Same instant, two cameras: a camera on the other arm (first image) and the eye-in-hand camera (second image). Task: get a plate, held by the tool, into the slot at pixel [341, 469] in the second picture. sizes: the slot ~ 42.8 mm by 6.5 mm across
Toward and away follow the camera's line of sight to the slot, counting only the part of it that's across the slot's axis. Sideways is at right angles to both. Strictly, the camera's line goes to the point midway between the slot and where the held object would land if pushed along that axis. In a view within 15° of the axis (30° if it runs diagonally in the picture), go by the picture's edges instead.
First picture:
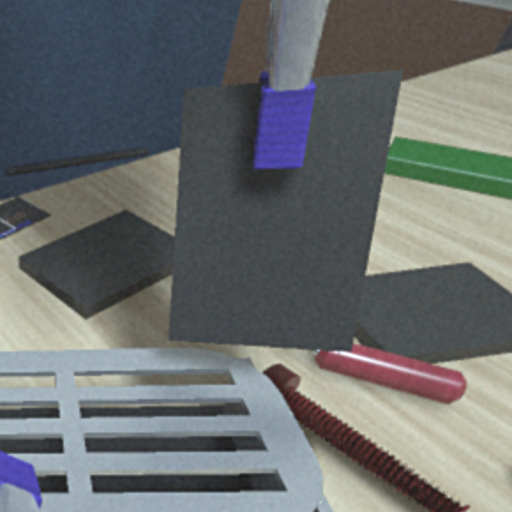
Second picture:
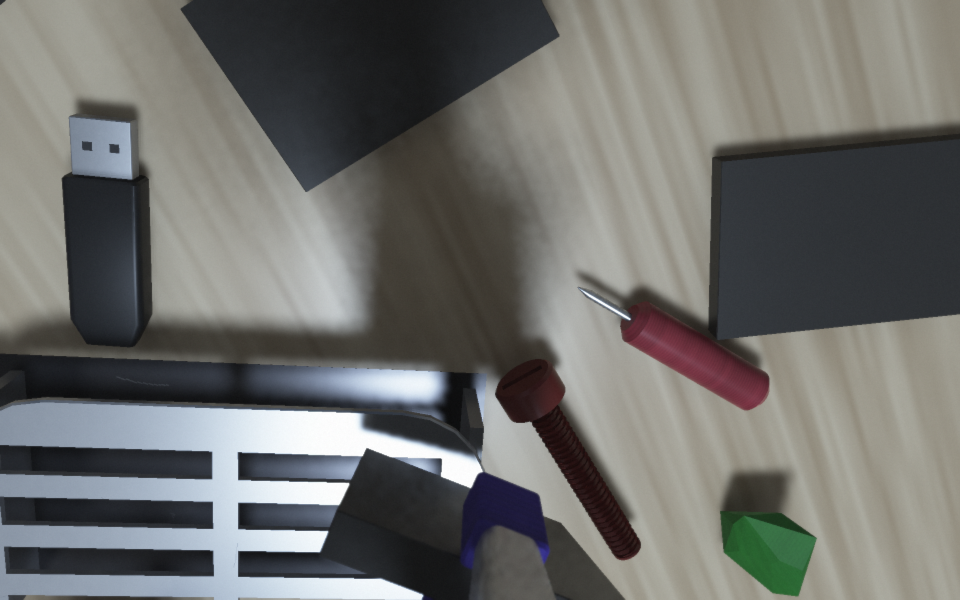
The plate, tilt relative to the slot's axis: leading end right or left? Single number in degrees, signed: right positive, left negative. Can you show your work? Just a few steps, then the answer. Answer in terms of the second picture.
Leading end at x=458, y=499
10 mm back along its center line: x=461, y=509
If it were straight, that would be at x=462, y=525
The difference has a component of 0.8 px left
At about 5.28 px/mm, that's 0.8 / 5.28 = 0.2 mm
Its rear end leans asin(0.2 / 10) = 1° that way, so its leading end points right
Answer: 1

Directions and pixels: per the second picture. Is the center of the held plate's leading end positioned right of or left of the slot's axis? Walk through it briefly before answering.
Leading end at x=458, y=499, slot at x=341, y=469
Gap along the axis ≈ 11.6 mm
Pushed straight in, it lands at x=455, y=472
Its miss has a component of 114.6 px right
Scale that way ≈ 4.7 px/mm
Offset = 114.6 / 4.7 = 24.4 mm
Answer: Right

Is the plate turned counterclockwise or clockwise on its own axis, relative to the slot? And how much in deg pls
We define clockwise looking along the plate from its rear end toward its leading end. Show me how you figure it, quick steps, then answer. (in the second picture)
Across its leading end, its midline runs from x=360, y=461 to x=555, y=536
Matched to the slot, that would run from x=353, y=495 to x=562, y=502
So it's rolled about 19° clockwise
Answer: Clockwise, 19°

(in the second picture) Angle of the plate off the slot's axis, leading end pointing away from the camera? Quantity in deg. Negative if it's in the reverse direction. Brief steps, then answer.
If it were straight, the plate would be seen about 30° from end-on
It's seen about 11° from end-on
Its rear end leans 30 - 11 = 19° closer to the camera, so its leading end points farther from the camera
Answer: 19

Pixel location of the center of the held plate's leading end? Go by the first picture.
x=254, y=342

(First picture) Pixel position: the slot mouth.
x=152, y=377

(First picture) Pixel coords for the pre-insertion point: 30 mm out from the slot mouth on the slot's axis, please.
x=171, y=285

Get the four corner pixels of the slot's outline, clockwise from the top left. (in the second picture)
x=237, y=452, x=442, y=458, x=440, y=485, x=237, y=480

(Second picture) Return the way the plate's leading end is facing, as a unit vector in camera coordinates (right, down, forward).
[-0.08, 0.06, 0.99]

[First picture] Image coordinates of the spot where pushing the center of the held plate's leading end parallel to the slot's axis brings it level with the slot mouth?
x=243, y=376

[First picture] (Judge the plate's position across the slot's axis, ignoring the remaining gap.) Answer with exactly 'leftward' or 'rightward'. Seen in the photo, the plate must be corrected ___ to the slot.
leftward

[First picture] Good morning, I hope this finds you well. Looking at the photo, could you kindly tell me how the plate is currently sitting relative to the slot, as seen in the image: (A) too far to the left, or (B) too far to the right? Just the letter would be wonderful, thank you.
B
